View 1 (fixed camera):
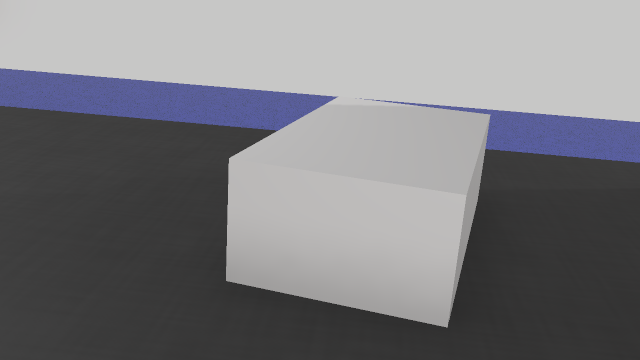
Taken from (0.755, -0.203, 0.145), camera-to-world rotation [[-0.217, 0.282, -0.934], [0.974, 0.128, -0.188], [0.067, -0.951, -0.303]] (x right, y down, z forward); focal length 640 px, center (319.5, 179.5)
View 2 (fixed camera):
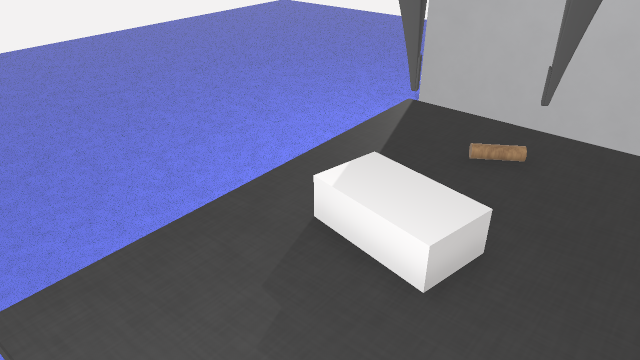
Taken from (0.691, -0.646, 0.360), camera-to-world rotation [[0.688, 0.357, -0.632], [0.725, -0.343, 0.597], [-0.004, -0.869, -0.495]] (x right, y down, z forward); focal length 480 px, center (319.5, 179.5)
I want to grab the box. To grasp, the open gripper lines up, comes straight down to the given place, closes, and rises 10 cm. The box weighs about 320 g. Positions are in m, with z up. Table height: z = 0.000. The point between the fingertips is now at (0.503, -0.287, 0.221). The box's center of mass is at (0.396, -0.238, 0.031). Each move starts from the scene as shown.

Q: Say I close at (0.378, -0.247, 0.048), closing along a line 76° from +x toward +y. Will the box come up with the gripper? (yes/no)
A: no

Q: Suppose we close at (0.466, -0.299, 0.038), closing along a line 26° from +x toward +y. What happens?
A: It slips out as the fingers close.
